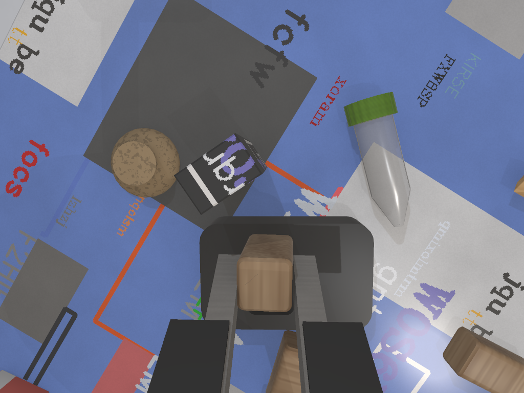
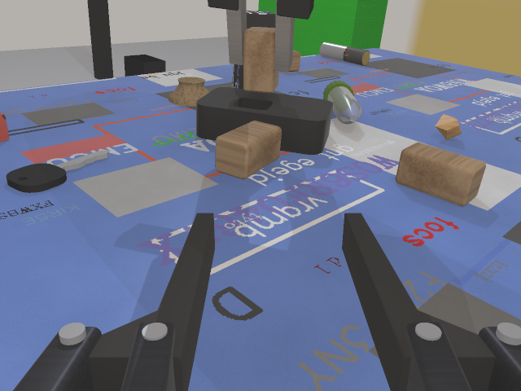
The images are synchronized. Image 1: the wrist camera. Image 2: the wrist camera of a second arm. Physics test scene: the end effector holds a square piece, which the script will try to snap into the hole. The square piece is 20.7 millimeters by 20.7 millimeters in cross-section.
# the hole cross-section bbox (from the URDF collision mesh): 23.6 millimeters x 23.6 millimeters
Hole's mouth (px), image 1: (270, 291)
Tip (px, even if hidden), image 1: (270, 255)
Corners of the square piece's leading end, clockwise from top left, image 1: (251, 235), (290, 237), (289, 274), (251, 273)
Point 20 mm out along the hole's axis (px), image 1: (269, 308)
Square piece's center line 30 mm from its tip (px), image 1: (265, 277)
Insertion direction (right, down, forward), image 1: [0.04, -0.11, 0.99]
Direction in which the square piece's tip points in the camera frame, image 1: [0.08, -0.14, 0.99]
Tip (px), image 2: (261, 88)
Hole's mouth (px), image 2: (253, 103)
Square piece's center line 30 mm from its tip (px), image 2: (261, 43)
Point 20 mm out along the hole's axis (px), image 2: (254, 72)
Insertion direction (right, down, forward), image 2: [-0.07, 0.89, 0.45]
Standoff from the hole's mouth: 5.3 mm
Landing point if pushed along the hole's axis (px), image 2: (260, 96)
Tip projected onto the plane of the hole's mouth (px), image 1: (270, 252)
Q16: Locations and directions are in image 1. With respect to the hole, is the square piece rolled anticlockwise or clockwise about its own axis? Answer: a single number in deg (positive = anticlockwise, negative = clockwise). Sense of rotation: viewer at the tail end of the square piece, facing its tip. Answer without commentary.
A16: -1
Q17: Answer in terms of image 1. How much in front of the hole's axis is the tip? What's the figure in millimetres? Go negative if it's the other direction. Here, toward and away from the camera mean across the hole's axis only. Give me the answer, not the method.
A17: +19.9
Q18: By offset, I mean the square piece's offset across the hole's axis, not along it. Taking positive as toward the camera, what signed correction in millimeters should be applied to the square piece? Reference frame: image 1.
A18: -19.9 mm
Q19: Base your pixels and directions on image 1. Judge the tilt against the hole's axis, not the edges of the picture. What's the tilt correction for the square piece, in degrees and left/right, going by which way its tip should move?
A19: 2° left
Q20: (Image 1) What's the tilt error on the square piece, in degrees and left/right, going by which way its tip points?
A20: 2° right
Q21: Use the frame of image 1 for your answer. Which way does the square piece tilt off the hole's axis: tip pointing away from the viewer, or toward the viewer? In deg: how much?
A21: Toward, 2°
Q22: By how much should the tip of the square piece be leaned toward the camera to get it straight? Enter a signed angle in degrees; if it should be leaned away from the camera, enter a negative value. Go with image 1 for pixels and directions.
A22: -2°
